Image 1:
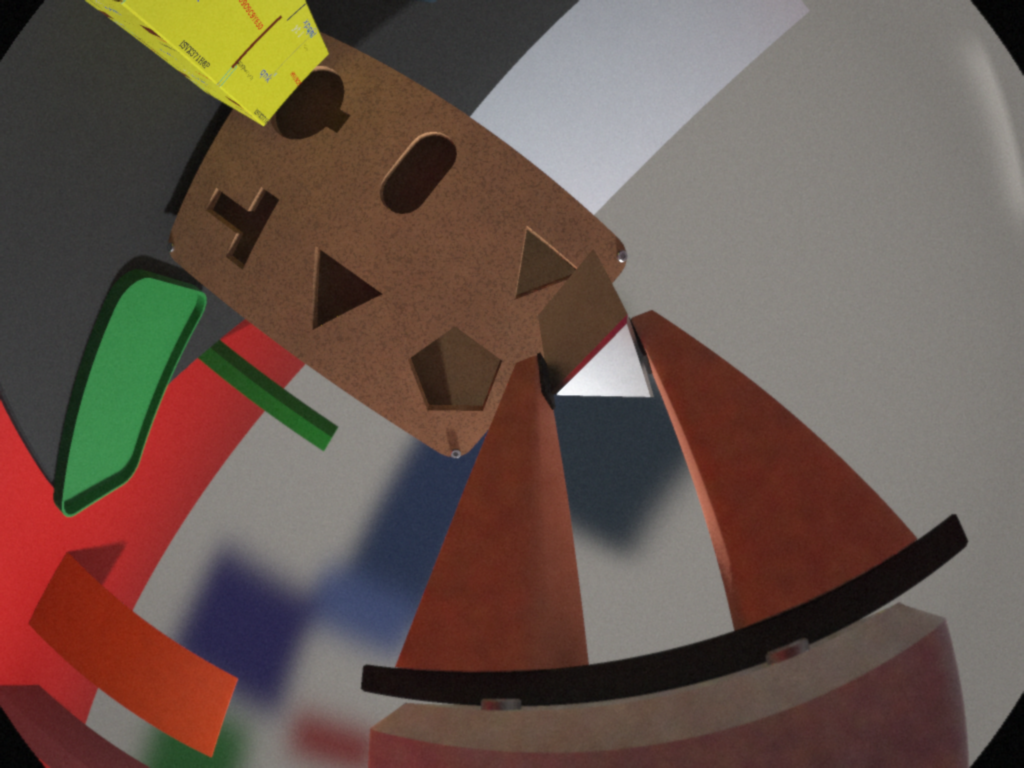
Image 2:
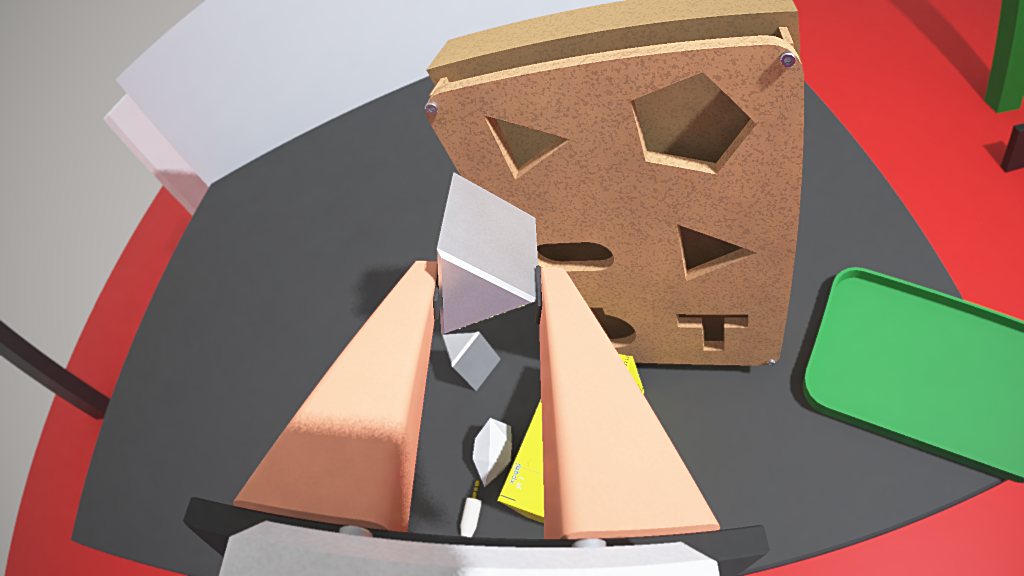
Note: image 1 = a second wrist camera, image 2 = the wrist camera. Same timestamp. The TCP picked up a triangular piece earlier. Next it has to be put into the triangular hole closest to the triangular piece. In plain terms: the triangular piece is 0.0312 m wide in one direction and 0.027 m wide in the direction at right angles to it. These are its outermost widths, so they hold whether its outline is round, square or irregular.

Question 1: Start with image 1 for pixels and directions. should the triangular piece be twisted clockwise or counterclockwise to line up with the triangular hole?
counterclockwise
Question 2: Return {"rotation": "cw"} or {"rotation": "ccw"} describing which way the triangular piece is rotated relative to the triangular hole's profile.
{"rotation": "cw"}
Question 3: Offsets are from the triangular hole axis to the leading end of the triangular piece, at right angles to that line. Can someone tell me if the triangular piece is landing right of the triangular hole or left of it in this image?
It's landing right of it.
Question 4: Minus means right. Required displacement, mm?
7 mm
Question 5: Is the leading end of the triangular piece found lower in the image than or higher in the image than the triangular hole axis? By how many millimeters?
lower, 6 mm
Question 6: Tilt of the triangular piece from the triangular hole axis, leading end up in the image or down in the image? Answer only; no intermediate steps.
up
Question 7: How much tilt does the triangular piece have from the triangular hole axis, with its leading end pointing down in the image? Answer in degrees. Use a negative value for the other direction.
-21
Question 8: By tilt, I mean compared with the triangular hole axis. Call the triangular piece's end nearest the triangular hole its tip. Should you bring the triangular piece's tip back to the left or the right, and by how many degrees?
The left, 4°
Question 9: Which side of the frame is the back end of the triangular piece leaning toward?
Left
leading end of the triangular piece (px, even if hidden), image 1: (584, 294)
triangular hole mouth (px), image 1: (541, 266)
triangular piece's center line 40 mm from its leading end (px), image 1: (610, 368)
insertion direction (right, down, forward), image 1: [-0.09, -0.37, 0.92]
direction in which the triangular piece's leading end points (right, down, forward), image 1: [-0.01, -0.68, 0.73]
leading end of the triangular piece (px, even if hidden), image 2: (481, 213)
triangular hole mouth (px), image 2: (522, 145)
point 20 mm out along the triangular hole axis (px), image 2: (510, 178)
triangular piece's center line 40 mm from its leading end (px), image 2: (472, 293)
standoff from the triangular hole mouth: 47 mm
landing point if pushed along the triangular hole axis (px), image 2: (515, 127)
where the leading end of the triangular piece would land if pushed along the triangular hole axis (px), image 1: (556, 279)
